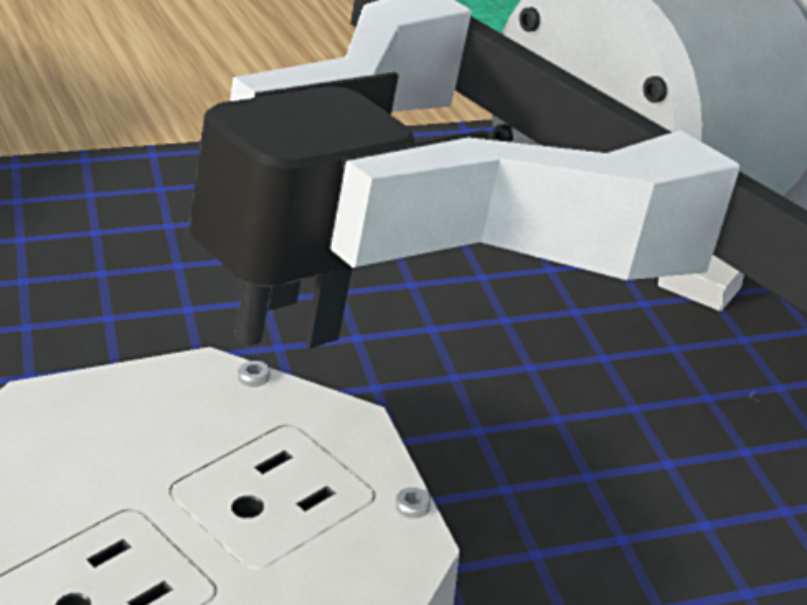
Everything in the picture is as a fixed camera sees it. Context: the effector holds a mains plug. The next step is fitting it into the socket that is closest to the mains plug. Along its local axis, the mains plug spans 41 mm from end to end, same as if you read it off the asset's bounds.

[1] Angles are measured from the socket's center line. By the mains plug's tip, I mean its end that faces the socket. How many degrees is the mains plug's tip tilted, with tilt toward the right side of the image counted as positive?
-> -7°
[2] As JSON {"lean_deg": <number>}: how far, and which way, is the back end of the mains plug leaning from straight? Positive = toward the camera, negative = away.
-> {"lean_deg": -4}
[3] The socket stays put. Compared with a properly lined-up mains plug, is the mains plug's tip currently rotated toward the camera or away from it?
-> The tip is rotated 4° toward the camera.
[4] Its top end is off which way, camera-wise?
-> Away from the camera.
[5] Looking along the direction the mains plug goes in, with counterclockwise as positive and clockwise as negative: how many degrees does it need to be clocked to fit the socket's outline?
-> 4°
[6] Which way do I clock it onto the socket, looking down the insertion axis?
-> Counterclockwise
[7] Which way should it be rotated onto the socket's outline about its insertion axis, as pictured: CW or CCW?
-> CCW
